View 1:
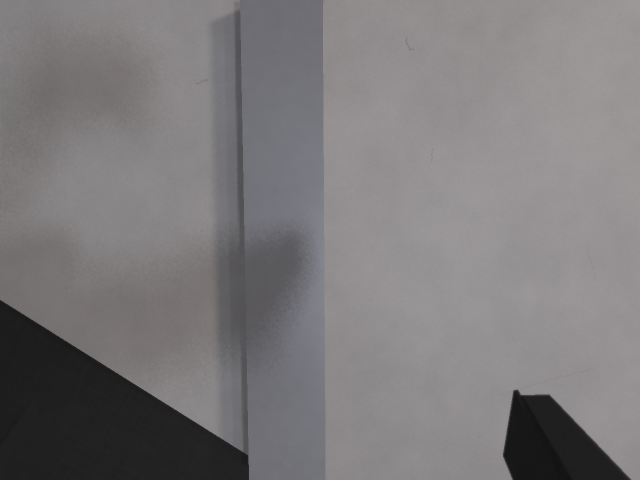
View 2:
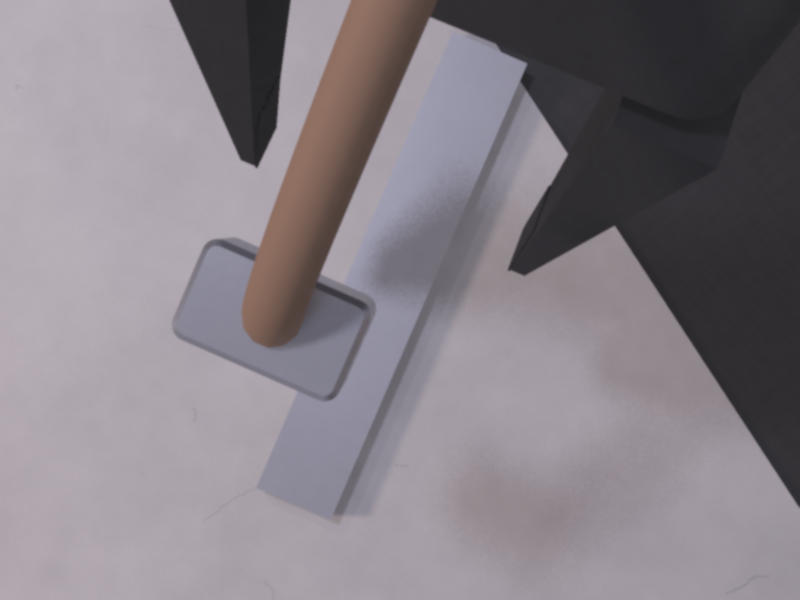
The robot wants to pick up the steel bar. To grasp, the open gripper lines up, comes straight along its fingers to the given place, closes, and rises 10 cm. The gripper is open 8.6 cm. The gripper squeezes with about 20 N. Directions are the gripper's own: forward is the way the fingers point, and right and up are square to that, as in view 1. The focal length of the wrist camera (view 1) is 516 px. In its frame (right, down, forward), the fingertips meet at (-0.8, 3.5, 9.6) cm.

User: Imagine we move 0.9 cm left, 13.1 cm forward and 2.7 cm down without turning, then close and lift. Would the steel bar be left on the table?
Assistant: No.

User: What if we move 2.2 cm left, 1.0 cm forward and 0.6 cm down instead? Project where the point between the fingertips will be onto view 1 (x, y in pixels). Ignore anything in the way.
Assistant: (175, 414)

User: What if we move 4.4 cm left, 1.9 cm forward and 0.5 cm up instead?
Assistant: (74, 350)
